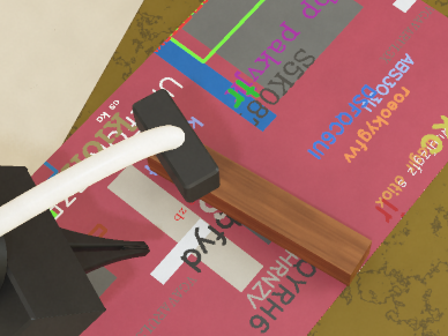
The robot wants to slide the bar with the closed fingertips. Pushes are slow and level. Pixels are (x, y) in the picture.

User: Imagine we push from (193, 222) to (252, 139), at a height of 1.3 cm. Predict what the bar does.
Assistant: It slides, and turns clockwise by about 35° (seen from above).
